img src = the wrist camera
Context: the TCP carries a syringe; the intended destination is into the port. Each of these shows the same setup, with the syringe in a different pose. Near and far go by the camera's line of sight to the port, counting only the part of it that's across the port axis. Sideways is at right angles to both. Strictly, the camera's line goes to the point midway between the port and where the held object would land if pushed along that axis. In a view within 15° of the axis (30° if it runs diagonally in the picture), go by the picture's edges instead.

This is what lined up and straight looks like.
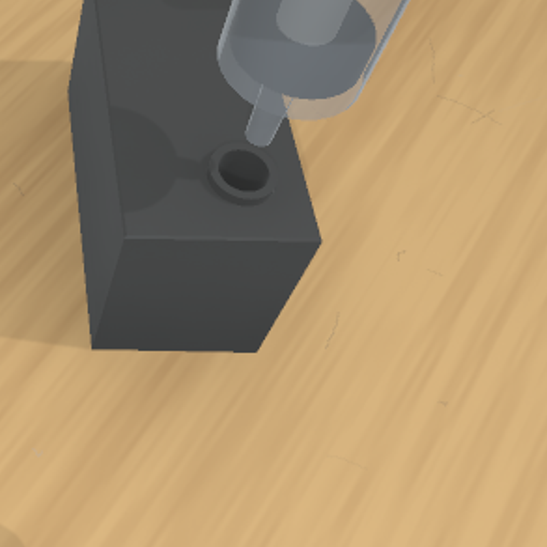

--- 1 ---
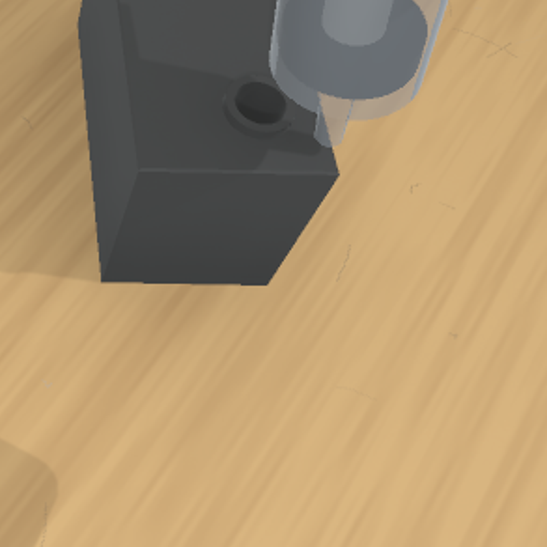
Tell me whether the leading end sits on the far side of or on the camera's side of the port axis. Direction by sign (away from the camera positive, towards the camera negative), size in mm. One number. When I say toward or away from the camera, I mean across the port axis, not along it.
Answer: -1
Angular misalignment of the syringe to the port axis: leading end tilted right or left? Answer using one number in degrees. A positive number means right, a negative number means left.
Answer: 10

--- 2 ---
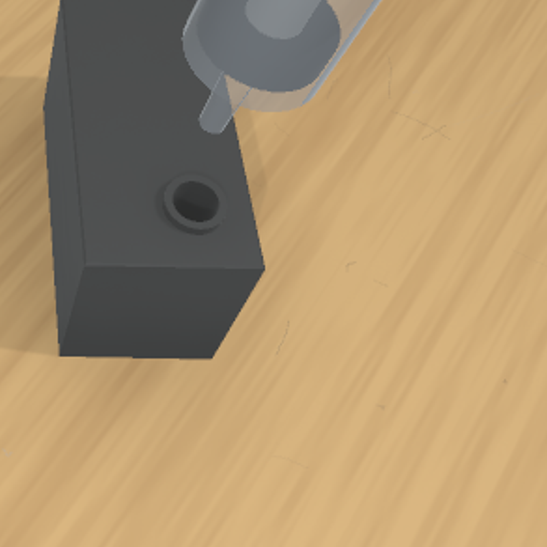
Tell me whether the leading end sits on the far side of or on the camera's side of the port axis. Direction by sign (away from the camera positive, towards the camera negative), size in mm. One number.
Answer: -2
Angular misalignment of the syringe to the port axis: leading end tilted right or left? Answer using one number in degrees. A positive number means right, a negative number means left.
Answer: -5

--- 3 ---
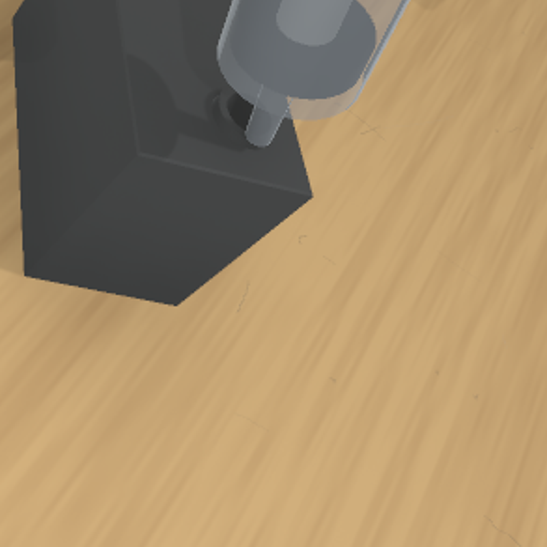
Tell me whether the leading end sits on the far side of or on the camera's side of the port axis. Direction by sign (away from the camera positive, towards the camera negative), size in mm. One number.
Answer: -4
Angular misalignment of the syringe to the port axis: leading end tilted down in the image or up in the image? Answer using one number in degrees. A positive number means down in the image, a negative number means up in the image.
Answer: 15

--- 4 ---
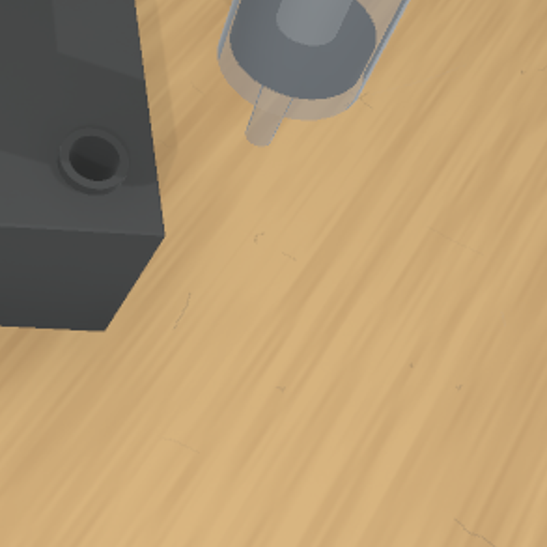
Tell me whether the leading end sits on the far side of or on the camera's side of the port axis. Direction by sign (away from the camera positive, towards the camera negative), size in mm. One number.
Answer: 17
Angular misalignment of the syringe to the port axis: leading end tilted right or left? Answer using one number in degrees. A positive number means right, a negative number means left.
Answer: 7

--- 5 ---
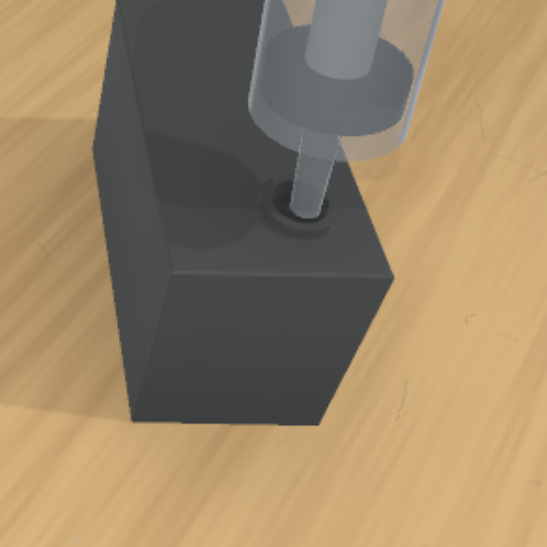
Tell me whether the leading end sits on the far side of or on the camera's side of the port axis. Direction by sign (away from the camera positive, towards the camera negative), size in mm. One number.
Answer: -2
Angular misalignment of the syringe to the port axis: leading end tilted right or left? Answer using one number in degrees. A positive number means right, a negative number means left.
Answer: 6

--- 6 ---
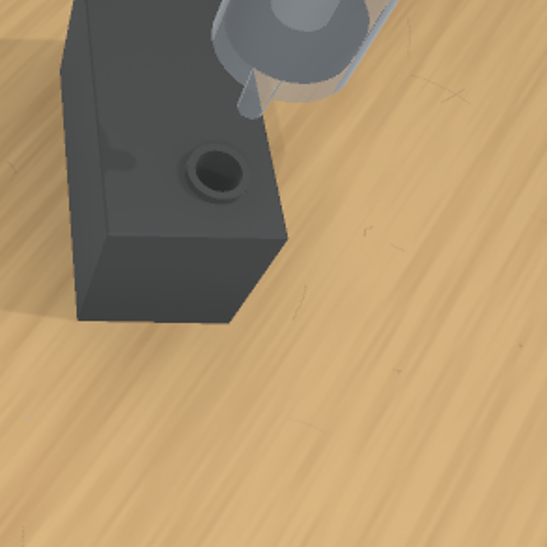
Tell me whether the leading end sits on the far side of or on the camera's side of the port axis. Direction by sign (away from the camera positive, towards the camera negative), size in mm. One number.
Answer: 0
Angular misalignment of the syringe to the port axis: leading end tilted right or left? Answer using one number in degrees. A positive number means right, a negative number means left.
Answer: 0

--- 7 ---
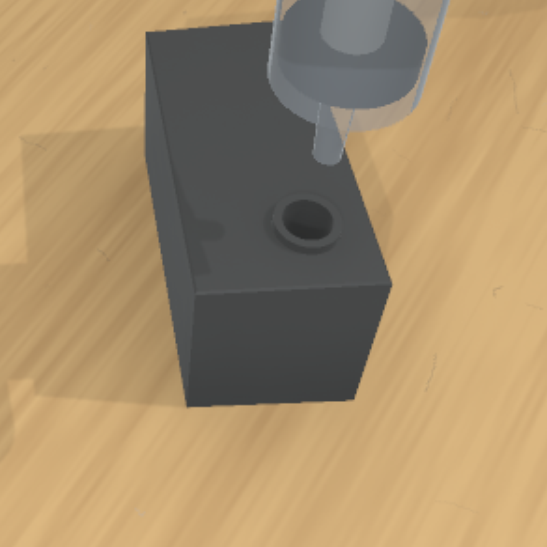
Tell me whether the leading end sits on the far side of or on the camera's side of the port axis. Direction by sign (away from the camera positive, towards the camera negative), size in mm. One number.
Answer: -2
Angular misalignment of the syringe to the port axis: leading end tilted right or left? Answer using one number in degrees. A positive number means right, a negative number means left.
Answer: 0
